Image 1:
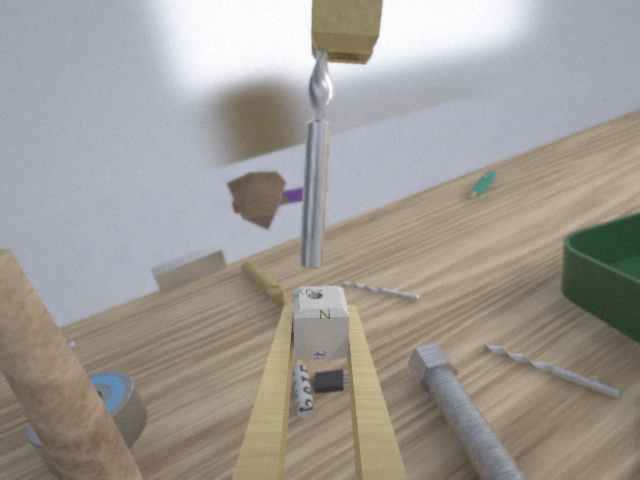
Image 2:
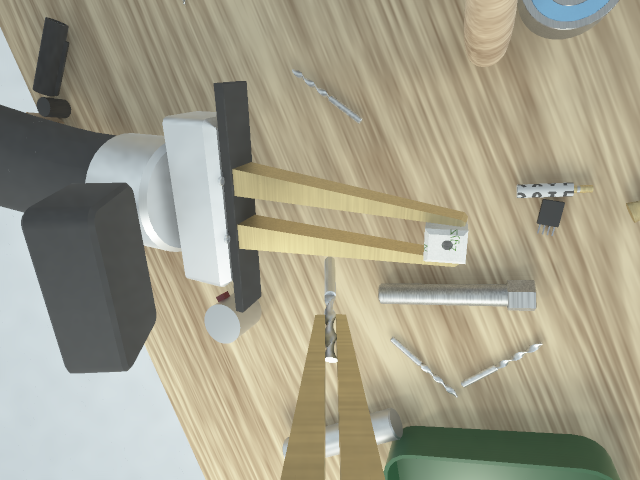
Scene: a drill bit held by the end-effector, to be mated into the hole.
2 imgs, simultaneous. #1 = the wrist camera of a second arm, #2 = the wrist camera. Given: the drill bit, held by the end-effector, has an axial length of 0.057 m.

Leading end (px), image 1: [310, 267]
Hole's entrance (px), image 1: [315, 295]
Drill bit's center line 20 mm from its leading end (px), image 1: [316, 155]
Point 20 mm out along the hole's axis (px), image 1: [314, 234]
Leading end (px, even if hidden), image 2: [329, 260]
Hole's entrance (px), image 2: [447, 245]
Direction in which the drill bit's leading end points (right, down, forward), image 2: [0.02, -0.45, 0.89]
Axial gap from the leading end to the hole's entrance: 29 mm
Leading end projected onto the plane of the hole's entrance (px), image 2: [345, 234]
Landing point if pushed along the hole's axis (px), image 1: [312, 399]
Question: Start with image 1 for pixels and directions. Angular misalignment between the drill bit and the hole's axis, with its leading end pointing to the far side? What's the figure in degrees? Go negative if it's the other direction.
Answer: -15
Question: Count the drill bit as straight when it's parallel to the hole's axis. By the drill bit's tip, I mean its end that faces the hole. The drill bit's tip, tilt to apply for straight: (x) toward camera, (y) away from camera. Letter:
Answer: y
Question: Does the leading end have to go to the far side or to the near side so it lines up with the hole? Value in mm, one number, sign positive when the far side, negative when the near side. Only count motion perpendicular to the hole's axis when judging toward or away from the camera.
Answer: +46
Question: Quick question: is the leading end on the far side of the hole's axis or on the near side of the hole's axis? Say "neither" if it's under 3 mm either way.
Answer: Near side
